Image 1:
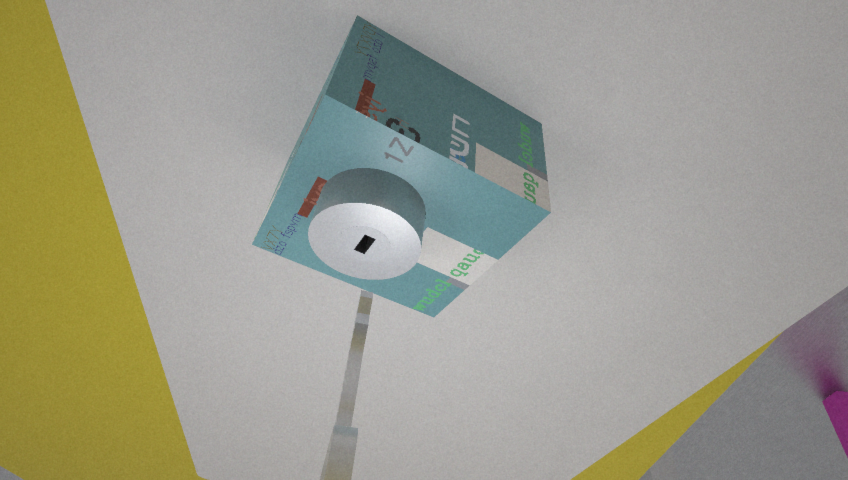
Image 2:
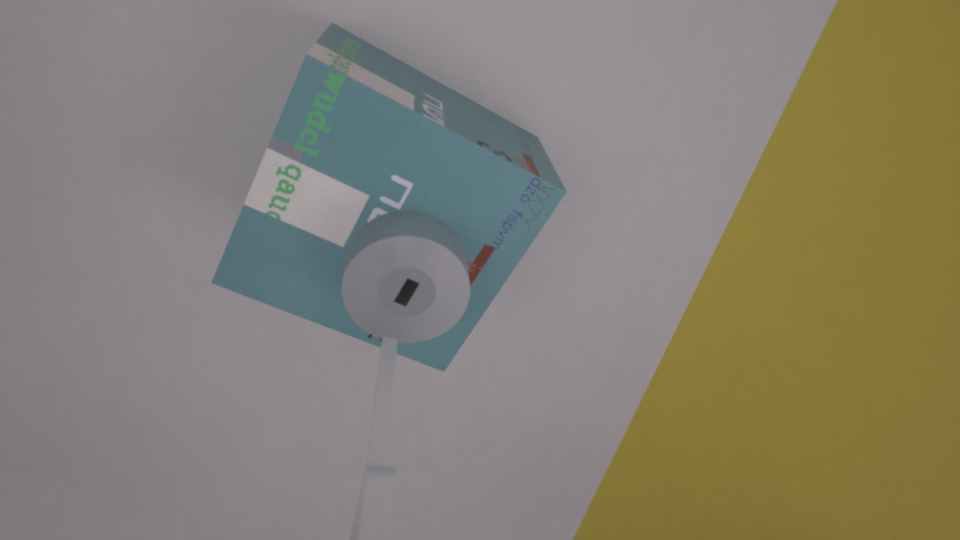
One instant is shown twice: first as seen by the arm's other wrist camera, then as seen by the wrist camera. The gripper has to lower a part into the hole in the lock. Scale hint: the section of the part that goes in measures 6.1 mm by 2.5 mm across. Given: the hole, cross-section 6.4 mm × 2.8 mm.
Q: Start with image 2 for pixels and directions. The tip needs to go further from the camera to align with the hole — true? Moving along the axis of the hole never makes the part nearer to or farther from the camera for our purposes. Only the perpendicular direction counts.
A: No
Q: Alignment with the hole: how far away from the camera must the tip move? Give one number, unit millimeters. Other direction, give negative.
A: -1.4
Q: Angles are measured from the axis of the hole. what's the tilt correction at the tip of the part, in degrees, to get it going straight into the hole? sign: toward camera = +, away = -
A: -5°
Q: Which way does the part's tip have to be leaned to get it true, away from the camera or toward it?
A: Away
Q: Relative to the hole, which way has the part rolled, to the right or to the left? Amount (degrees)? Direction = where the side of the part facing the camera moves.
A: 16° left
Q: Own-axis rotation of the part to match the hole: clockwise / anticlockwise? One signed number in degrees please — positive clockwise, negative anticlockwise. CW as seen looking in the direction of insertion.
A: 16
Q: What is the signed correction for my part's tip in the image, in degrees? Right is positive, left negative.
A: -2°
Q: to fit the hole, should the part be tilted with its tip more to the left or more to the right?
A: left
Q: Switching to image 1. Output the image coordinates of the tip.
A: (366, 294)
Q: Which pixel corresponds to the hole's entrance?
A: (364, 244)
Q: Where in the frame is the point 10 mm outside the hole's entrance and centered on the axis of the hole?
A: (356, 278)
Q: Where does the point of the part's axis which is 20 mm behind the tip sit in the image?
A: (351, 378)
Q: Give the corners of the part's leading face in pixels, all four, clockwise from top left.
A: (361, 290), (373, 292), (371, 298), (359, 295)
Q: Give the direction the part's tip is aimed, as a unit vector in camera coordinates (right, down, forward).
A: [0.05, -0.69, 0.73]
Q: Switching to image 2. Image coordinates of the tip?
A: (388, 341)
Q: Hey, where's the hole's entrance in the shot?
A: (406, 292)
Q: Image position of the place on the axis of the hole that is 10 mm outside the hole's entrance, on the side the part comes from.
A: (405, 321)
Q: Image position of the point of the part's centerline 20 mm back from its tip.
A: (379, 427)
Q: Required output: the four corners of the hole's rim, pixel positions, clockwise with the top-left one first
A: (407, 277), (419, 283), (405, 306), (393, 301)
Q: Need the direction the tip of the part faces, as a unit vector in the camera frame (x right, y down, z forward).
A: [-0.05, -0.58, 0.81]
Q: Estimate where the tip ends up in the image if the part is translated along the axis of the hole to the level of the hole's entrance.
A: (392, 297)
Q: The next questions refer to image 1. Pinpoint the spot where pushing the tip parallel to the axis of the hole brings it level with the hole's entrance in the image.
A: (377, 242)
